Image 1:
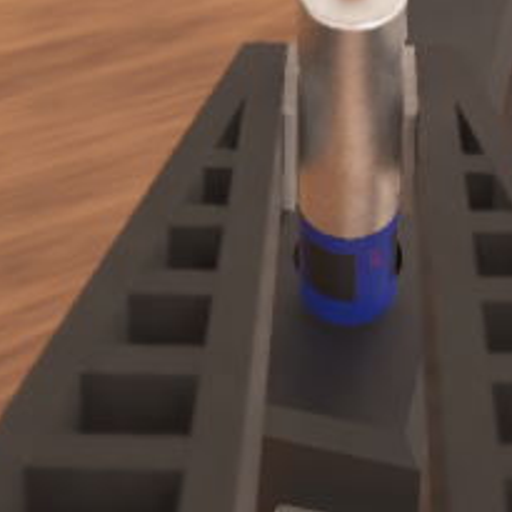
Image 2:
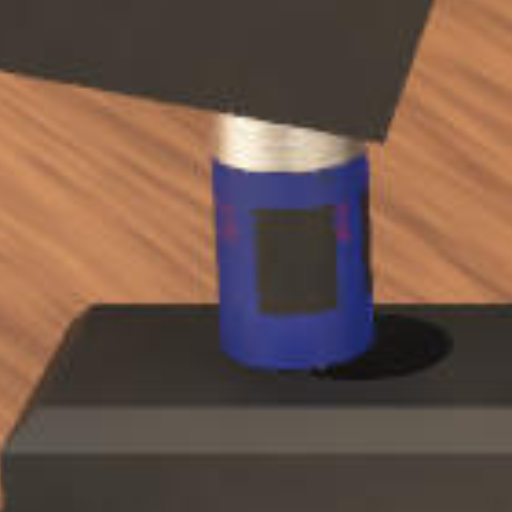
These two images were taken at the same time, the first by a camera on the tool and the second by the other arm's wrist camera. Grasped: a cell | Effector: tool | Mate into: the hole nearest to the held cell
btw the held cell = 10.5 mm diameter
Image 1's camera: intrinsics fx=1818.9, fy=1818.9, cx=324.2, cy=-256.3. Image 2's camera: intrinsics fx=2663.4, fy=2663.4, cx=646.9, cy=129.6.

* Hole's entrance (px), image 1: (348,256)
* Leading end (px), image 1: (347,287)
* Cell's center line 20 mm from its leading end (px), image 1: (349,161)
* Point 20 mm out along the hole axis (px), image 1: (350,131)
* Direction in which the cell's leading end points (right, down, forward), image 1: [0.00, 0.82, 0.57]
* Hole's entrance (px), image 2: (365,346)
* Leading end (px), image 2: (298,344)
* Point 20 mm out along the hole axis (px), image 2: (355,69)
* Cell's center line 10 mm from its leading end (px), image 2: (292,207)
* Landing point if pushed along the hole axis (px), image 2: (298,351)
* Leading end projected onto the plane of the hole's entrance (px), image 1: (346,290)

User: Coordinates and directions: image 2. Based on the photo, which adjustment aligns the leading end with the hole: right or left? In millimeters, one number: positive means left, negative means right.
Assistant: -5

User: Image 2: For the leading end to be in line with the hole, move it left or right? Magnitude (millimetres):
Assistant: 5 mm right

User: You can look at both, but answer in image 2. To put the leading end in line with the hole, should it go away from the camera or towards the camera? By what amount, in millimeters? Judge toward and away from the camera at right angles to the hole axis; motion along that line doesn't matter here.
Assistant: 0 mm

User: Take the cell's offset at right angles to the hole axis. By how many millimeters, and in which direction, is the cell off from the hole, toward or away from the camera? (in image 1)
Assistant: 5 mm toward the camera

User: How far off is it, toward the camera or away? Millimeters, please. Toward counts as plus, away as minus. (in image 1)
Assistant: +5 mm
